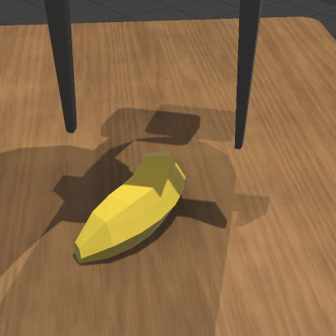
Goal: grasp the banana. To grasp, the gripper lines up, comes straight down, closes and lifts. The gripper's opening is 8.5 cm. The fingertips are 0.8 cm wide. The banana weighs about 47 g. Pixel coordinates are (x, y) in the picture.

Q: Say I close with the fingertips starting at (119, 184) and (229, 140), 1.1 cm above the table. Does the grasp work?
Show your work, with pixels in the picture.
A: Way in: clear.
The fingers overlap it by 1.4 cm from their tips.
They only catch its edge, so the first finger pushes it aside.
Answer: No.
